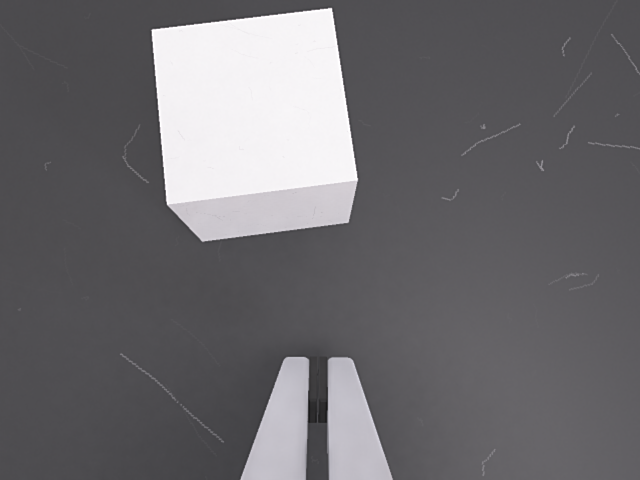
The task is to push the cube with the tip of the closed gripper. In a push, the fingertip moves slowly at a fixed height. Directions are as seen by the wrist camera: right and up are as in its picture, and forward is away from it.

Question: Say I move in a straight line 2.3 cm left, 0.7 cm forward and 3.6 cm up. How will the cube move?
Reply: It slides, and turns clockwise by about 15° (seen from above).
